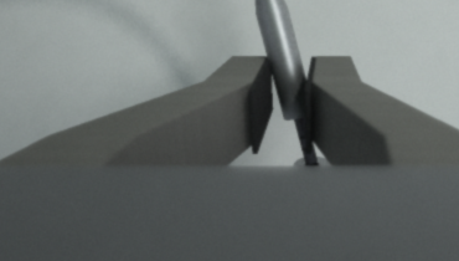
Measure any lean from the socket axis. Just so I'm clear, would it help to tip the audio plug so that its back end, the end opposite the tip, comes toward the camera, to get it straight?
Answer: Yes
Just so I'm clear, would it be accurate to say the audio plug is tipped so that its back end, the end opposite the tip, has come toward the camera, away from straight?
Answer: No
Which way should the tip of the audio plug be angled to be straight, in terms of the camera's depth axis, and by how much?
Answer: Away from the camera, 9°
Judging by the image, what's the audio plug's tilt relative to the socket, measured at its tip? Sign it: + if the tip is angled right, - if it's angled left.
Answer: 13°
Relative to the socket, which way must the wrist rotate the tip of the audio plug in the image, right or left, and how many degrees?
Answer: Left, 13 degrees
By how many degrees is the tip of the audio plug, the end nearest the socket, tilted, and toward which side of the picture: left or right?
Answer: 13° to the right
